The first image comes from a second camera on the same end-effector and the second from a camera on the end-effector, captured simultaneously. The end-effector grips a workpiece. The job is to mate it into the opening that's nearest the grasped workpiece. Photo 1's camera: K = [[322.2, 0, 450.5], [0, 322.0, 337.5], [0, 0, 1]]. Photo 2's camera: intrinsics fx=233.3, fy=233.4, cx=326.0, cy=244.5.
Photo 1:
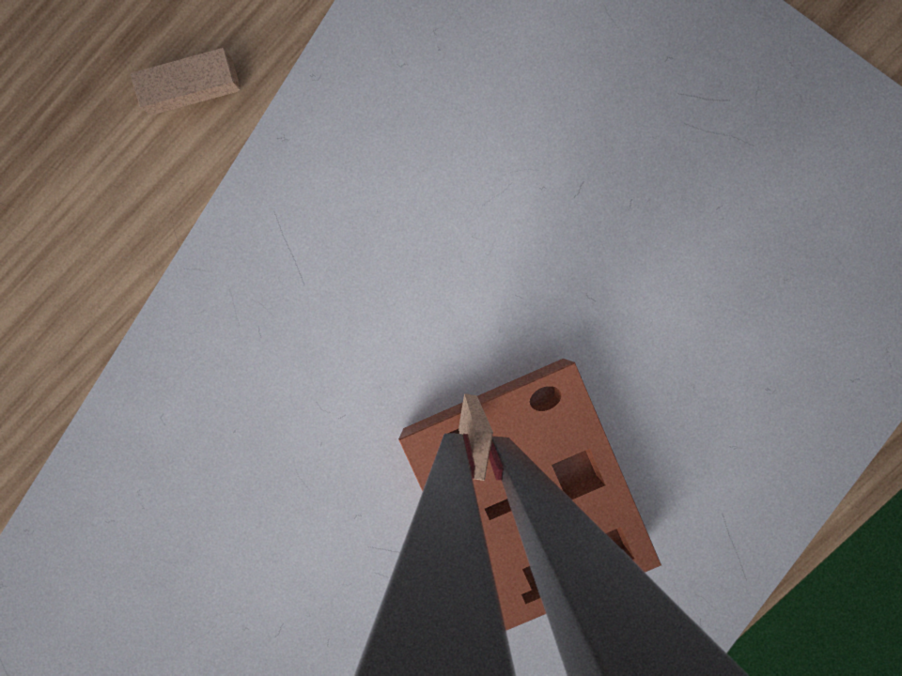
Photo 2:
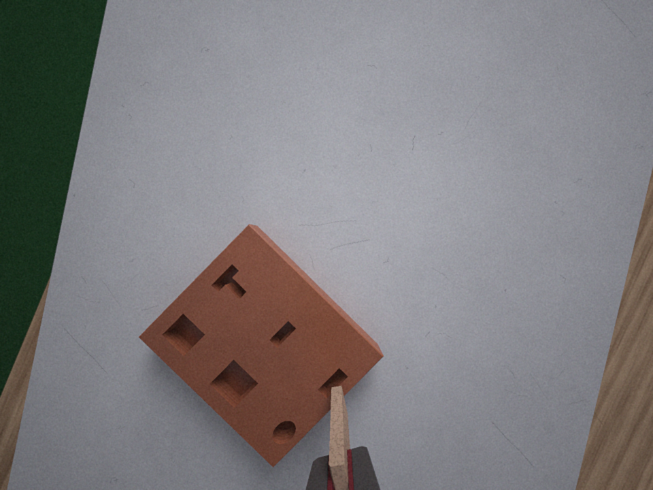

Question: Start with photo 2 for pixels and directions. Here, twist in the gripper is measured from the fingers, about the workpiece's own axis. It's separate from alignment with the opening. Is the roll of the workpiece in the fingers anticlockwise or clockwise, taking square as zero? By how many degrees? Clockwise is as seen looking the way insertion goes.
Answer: 4.7° clockwise
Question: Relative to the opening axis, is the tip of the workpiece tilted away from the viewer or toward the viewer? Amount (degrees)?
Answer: 0.9° away
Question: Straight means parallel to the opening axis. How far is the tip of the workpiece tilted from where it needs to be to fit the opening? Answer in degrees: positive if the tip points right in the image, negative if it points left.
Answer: +2.4°
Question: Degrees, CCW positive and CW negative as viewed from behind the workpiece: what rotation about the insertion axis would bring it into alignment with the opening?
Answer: -56.8°
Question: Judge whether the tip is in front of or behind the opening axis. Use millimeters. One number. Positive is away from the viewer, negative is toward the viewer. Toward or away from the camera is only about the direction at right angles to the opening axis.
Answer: 10.7
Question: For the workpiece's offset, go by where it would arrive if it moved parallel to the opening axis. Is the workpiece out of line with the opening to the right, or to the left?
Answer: right
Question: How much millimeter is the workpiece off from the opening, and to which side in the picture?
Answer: 3.5 mm to the right
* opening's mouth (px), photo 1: [467, 432]
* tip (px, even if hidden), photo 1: [467, 411]
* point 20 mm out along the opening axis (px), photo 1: [470, 447]
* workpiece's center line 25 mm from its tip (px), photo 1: [472, 428]
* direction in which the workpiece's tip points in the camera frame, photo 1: [-0.03, -0.08, 1.00]
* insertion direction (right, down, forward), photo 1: [0.00, -0.05, 1.00]
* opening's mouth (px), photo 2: [332, 383]
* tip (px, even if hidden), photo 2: [339, 400]
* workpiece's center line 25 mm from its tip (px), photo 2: [340, 432]
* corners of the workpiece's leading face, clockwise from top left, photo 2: [332, 387], [340, 386], [346, 412], [338, 414]
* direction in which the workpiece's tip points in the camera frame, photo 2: [0.04, 0.00, 1.00]
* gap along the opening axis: 0.4 mm
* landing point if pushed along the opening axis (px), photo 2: [339, 399]
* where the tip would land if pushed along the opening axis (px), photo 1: [467, 411]
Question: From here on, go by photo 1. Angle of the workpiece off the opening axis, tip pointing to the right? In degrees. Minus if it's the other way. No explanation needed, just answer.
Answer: -1.7
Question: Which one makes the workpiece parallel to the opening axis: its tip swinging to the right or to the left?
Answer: right
